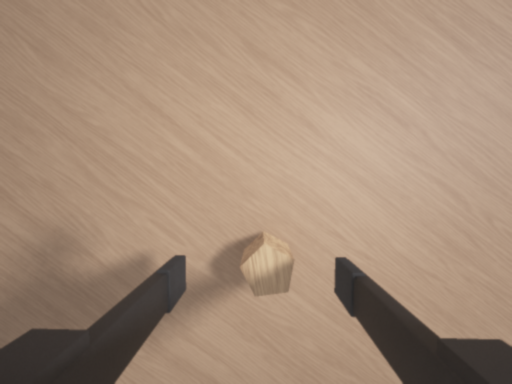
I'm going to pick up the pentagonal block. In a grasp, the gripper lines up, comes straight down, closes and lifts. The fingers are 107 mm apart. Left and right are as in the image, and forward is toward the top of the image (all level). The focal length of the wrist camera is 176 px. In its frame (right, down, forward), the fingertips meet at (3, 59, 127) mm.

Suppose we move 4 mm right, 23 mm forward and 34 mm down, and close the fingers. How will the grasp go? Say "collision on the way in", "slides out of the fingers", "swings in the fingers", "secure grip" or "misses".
slides out of the fingers

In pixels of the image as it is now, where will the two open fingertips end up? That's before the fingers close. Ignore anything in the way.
(206, 229) and (323, 230)

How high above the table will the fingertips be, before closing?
22 mm

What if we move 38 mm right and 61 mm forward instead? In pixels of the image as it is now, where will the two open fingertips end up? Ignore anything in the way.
(237, 189) and (391, 190)

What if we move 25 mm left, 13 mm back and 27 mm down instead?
(171, 271) and (292, 273)

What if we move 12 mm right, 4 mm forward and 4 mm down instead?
(204, 264) and (348, 267)

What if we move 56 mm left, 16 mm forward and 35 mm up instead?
(55, 274) and (254, 277)

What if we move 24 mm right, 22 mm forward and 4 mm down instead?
(220, 241) and (366, 243)

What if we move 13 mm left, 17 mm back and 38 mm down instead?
(189, 269) and (302, 271)

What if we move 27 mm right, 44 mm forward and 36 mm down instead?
(231, 206) and (348, 206)
